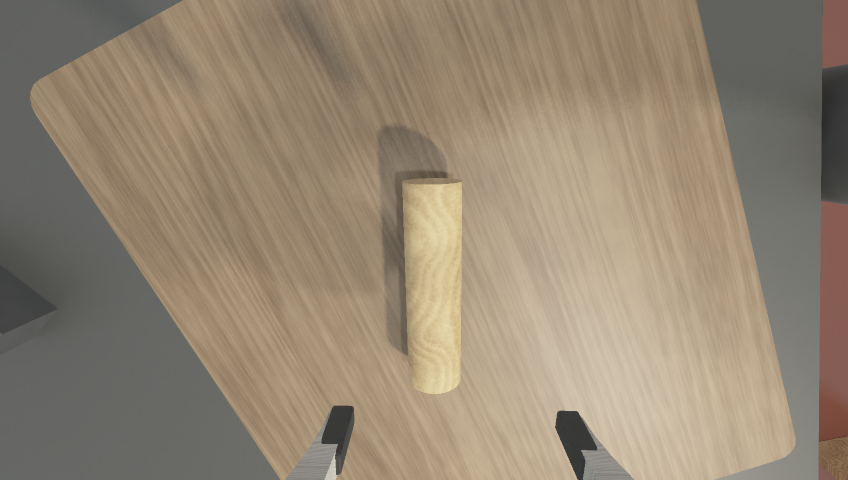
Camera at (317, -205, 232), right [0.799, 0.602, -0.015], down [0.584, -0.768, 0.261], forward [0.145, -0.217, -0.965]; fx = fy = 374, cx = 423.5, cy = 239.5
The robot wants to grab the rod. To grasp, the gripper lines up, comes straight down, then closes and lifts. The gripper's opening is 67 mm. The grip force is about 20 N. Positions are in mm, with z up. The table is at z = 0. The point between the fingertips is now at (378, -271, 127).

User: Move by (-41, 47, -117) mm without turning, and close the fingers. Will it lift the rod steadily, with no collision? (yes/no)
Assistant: yes
